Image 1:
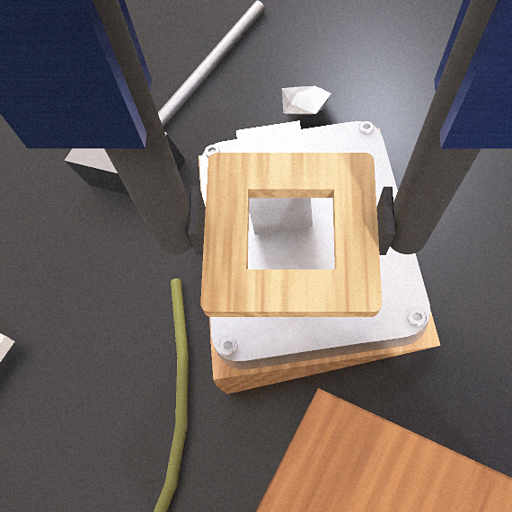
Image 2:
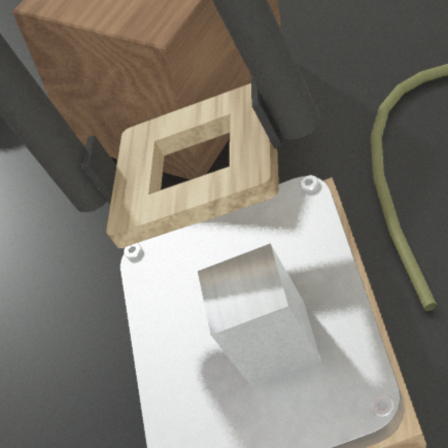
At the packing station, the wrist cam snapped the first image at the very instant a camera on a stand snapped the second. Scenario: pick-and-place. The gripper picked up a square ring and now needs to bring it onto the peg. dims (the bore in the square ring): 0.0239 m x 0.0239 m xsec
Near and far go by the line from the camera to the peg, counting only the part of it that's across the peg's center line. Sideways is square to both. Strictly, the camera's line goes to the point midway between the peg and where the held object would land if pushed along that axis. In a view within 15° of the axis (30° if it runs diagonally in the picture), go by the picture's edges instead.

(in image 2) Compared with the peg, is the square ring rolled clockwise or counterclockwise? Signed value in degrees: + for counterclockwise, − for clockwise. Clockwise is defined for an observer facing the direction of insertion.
-8

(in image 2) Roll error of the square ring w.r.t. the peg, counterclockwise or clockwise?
clockwise

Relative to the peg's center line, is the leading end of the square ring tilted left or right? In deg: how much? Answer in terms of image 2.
right, 1°

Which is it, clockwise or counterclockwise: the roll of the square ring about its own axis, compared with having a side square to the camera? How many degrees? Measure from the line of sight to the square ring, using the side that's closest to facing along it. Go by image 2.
clockwise, 21°

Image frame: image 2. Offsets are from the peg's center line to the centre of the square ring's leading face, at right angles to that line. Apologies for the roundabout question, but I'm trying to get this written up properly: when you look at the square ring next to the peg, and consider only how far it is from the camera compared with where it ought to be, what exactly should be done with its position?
Move it closer to the camera

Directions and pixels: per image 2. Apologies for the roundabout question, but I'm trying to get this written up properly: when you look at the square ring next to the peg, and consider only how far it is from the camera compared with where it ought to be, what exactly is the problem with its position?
It's too far from the camera

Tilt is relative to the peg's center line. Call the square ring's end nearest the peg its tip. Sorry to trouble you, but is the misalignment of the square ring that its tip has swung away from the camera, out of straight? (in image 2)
No
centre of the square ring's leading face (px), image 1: (291, 236)
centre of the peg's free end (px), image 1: (271, 149)
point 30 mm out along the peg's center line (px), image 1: (260, 76)
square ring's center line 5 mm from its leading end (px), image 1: (291, 229)
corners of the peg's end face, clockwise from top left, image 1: (236, 130), (299, 120), (308, 169), (241, 179)
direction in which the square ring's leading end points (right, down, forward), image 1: [0.00, 0.33, 0.94]
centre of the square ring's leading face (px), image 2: (199, 168)
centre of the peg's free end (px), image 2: (241, 287)
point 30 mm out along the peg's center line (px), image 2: (196, 220)
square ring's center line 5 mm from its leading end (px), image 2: (191, 154)
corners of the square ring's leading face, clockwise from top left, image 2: (132, 144), (275, 92), (279, 196), (116, 251)
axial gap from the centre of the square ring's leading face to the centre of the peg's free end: 6.9 mm
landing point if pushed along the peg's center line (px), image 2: (208, 183)
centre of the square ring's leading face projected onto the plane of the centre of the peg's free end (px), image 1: (292, 249)

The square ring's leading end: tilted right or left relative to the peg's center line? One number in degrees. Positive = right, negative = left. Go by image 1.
-3

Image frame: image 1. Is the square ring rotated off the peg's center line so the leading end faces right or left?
left
